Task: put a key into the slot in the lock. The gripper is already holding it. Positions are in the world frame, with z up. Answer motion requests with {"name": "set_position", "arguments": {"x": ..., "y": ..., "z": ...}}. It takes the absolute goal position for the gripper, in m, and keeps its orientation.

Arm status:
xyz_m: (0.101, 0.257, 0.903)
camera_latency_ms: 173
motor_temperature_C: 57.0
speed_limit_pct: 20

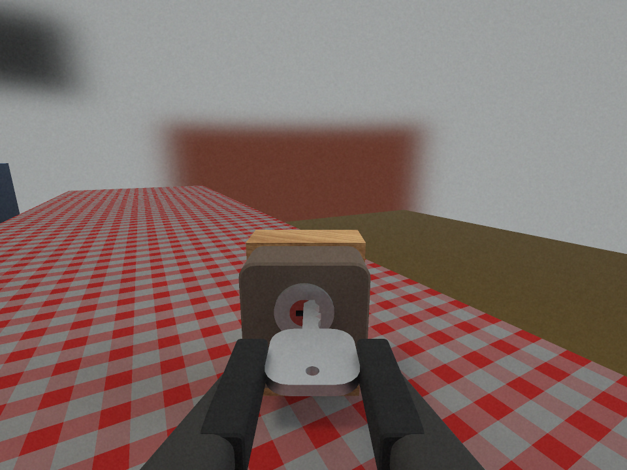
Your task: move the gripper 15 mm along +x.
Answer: {"name": "set_position", "arguments": {"x": 0.116, "y": 0.257, "z": 0.903}}
